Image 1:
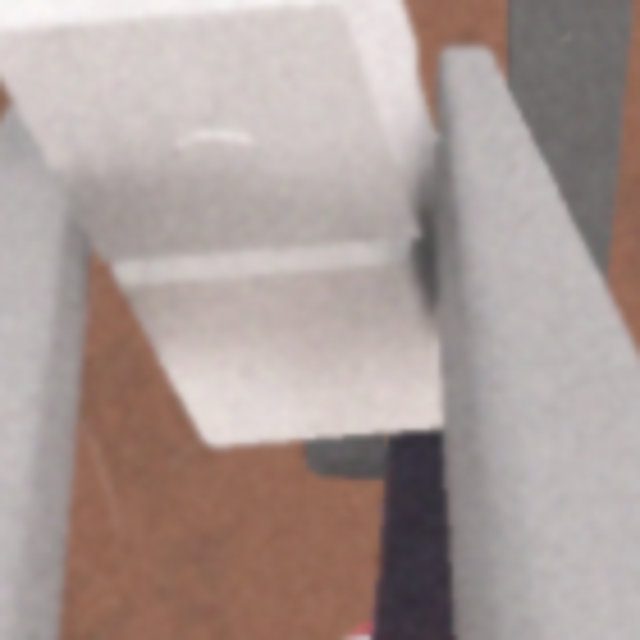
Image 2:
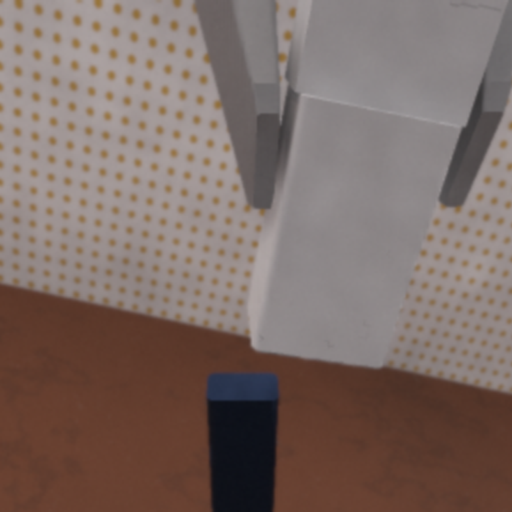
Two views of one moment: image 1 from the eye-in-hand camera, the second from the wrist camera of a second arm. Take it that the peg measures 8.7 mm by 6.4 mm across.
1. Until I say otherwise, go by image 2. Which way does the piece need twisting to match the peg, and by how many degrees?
Clockwise, 2°

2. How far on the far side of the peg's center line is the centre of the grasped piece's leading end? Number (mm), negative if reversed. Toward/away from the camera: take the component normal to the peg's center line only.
5

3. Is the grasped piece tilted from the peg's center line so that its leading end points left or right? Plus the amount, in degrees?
left, 10°

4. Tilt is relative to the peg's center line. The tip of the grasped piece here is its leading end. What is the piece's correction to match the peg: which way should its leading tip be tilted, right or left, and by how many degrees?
Right, 10 degrees

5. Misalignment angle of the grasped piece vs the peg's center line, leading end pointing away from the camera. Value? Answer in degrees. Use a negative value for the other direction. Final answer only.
-4

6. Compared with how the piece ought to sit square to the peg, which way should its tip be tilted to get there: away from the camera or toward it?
Away from the camera

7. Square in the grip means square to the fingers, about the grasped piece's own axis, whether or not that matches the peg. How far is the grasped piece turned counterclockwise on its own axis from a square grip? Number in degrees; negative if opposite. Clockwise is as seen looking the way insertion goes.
0

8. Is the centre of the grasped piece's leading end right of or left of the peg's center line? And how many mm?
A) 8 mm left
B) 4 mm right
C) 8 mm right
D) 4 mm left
C
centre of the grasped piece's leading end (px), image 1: (334, 327)
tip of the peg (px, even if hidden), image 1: (473, 290)
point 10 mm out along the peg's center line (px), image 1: (483, 217)
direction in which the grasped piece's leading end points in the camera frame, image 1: [0.10, 0.58, 0.81]
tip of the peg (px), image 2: (242, 386)
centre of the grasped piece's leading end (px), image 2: (311, 336)
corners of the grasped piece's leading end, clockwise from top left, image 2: (246, 306), (362, 324), (383, 370), (251, 351)
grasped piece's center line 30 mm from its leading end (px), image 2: (387, 37)
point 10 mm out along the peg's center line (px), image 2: (242, 307)
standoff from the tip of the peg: 4 mm
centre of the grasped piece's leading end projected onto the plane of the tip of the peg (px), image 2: (309, 367)
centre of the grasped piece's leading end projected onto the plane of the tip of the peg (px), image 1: (333, 357)

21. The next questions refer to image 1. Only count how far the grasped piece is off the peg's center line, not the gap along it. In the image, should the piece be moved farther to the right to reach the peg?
Yes

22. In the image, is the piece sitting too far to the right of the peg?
No

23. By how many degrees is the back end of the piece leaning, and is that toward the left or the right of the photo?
10°, toward the left.

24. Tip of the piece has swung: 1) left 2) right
2
